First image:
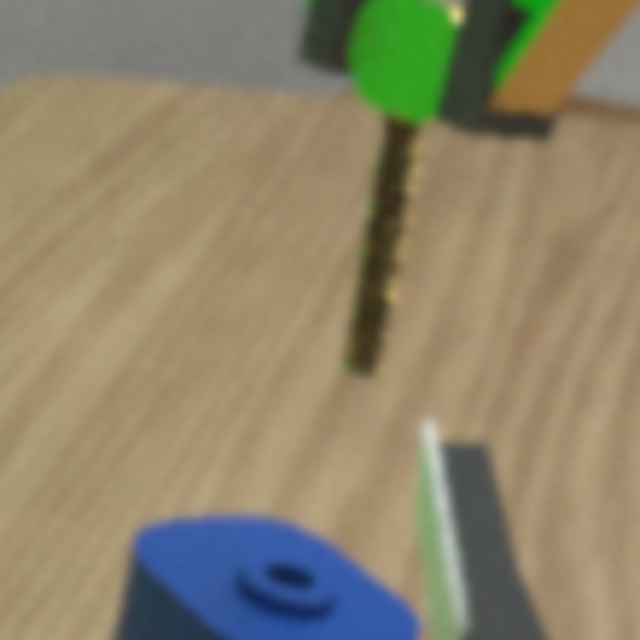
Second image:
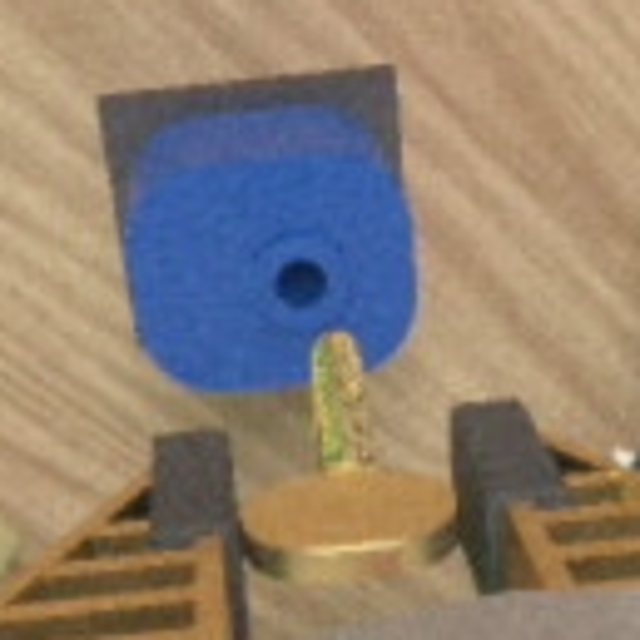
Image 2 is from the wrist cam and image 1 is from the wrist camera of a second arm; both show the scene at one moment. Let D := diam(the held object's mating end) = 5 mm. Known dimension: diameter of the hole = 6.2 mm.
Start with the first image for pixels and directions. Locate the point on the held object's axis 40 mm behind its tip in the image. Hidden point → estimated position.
(422, 14)
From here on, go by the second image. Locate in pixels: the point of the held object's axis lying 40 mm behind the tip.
(352, 550)
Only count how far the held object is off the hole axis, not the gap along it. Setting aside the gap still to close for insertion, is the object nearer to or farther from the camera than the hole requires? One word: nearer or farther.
nearer
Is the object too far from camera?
No
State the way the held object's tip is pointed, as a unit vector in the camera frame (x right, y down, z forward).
[-0.05, -0.55, 0.83]
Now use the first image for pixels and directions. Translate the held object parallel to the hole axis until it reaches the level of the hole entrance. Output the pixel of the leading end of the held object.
(307, 580)
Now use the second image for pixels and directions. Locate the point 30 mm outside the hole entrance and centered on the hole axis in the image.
(325, 379)
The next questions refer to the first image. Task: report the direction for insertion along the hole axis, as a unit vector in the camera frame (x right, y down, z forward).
[-0.21, 0.92, 0.32]
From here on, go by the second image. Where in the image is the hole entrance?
(301, 285)
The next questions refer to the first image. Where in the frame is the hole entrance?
(290, 575)
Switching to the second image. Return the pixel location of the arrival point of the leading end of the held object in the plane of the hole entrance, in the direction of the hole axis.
(313, 271)
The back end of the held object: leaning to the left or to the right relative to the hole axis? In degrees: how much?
Left, 4.3 degrees
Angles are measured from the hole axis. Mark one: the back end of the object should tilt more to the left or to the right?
right
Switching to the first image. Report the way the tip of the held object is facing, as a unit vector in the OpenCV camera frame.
[-0.14, 0.95, 0.29]
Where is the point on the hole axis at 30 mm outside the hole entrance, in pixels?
(348, 340)
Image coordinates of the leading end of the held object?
(360, 371)
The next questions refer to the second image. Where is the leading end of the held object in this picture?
(336, 352)
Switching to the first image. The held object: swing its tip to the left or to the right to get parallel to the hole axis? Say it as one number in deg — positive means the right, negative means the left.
-4.0
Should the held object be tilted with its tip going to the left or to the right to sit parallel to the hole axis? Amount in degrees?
Left, 4.0 degrees
